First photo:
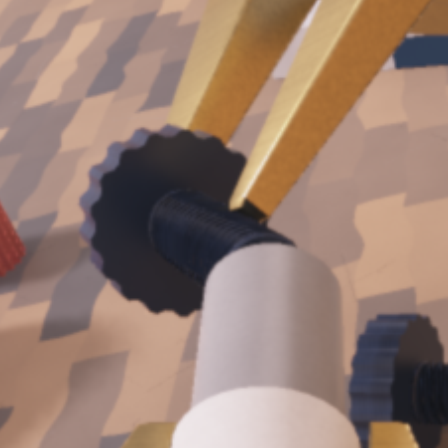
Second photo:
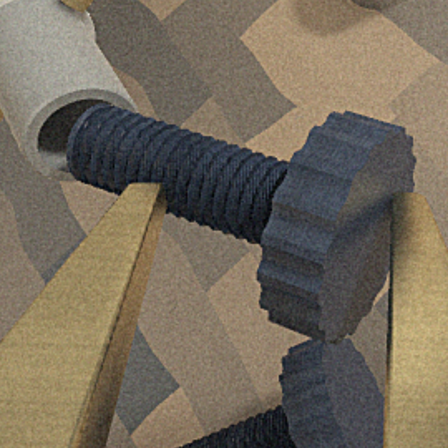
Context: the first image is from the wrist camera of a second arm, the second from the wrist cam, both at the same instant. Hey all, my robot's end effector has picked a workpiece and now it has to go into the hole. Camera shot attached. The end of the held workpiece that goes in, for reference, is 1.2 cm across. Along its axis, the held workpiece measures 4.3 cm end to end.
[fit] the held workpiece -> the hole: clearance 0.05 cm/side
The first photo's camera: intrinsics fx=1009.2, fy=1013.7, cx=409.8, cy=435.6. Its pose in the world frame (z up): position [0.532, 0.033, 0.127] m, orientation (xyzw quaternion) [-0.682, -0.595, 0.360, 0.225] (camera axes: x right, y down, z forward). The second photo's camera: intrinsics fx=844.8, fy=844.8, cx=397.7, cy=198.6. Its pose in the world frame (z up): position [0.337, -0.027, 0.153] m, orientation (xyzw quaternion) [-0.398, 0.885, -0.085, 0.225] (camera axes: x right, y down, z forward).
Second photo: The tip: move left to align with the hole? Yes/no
yes
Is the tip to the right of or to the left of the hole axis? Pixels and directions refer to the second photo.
right
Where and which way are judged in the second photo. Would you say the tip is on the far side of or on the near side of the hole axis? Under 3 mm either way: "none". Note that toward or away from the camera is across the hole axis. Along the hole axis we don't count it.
none
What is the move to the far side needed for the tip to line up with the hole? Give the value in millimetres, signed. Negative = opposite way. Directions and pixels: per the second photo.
+0.9
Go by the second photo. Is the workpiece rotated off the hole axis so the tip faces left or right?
left
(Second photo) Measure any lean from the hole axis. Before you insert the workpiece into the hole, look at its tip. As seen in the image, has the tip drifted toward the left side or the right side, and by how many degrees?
The left side, 33 degrees
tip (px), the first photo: (265, 279)
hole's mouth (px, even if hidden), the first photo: (274, 297)
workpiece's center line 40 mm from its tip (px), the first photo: (176, 220)
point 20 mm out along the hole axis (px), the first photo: (278, 203)
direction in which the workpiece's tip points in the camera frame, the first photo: [0.47, 0.36, -0.81]
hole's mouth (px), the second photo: (84, 136)
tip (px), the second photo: (93, 142)
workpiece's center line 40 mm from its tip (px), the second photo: (348, 229)
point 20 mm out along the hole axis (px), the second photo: (133, 225)
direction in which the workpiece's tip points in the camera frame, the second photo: [-0.91, -0.29, 0.28]
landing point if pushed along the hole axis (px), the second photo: (86, 129)
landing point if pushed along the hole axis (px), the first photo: (264, 295)
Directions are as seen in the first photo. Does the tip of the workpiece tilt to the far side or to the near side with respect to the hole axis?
near side
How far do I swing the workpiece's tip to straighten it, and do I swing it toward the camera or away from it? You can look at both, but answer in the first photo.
26°, away from the camera
